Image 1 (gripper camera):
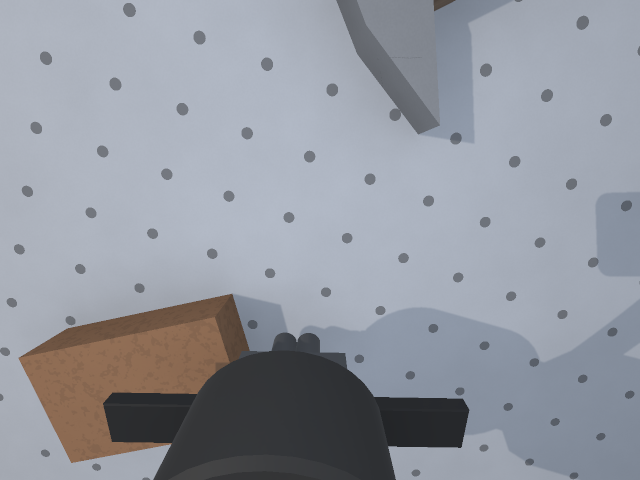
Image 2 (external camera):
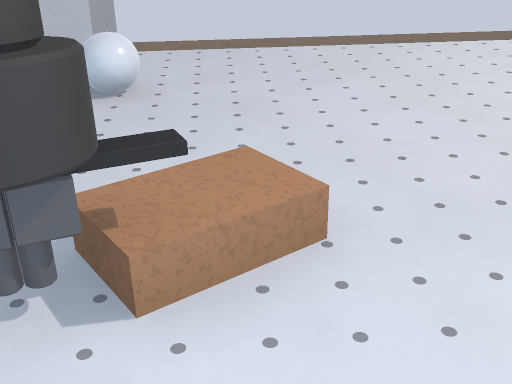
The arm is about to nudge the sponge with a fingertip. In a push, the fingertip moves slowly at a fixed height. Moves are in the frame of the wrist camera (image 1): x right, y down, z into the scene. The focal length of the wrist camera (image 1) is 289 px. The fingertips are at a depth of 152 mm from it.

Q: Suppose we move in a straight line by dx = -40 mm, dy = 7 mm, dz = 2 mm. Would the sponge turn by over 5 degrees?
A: No.
